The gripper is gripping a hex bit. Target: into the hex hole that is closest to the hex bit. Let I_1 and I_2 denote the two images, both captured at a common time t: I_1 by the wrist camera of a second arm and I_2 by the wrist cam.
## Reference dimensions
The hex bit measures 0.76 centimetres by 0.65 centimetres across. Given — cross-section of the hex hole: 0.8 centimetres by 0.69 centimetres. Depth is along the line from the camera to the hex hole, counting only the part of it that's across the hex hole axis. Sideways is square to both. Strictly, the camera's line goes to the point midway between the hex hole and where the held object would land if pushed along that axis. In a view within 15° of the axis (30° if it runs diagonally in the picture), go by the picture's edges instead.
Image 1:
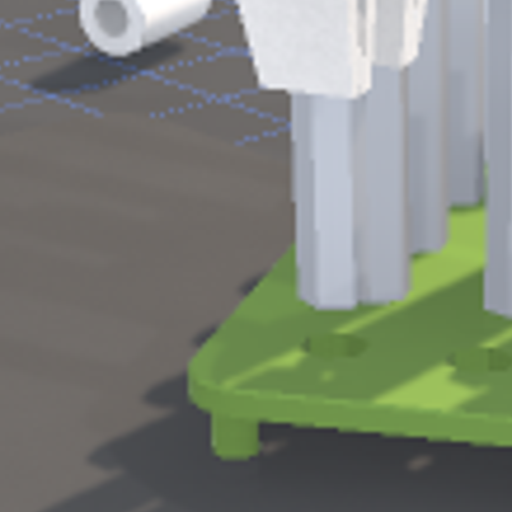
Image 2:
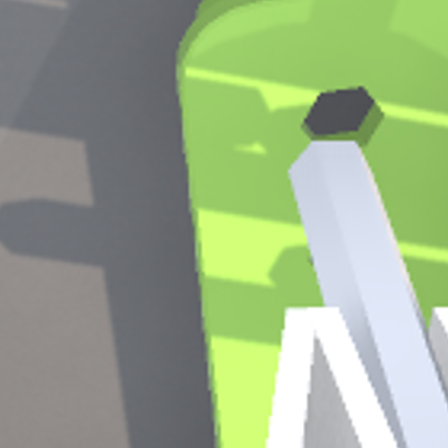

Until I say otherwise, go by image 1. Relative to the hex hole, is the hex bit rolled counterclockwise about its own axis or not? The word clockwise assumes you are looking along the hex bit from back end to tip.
no
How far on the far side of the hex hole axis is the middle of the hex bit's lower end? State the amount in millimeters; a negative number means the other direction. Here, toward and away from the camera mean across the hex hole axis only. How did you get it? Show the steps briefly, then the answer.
Image 1: tip at (334, 299), hex hole at (334, 345)
Image 2: tip at (328, 167), hex hole at (342, 120)
Let g be the gap along the axis, d the offset away from image 1's camera, and s the offset to the right in image 1
s ≈ 0.0 mm
In image 1 it looks 4.8 mm out along the axis: 0.93 g + 0.36 d = 4.8
In image 2 it looks -2.8 mm across the axis (right is positive): 1.0 d = -2.8
Solving: g = 6.2 mm, d = -2.8 mm
Answer: -2.8
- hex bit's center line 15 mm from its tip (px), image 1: (330, 162)
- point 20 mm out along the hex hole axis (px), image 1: (332, 163)
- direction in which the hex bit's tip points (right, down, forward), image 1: [0.00, 0.84, 0.55]
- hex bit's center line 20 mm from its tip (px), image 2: (372, 305)
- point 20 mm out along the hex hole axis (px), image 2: (395, 246)
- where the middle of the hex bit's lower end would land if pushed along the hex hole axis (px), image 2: (314, 131)
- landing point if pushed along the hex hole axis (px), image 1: (335, 355)
